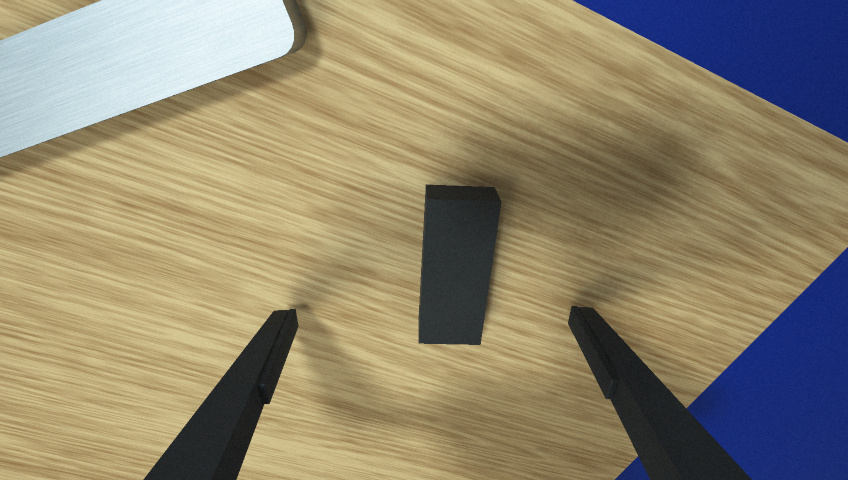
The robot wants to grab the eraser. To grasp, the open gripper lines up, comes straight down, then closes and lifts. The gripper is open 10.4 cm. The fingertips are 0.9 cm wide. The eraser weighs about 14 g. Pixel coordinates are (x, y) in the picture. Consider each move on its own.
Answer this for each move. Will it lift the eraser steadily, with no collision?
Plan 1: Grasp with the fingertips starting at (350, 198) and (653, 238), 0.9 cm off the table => Yes.
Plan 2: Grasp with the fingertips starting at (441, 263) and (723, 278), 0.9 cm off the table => No.
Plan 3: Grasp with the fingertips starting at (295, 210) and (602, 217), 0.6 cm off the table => Yes.
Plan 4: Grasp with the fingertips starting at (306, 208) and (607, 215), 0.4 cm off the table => Yes.
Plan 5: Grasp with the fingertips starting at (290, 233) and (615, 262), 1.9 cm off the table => No.
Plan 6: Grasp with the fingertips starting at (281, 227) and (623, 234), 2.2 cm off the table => No.
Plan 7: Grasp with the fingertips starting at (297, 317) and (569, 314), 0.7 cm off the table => Yes.
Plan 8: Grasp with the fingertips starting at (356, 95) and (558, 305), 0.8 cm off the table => No.
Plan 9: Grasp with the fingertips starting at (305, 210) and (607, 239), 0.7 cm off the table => Yes.
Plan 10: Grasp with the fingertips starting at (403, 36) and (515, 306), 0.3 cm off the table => No.
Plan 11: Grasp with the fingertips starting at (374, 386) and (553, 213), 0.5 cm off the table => No.
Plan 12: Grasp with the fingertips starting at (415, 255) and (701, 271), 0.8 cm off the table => Yes.
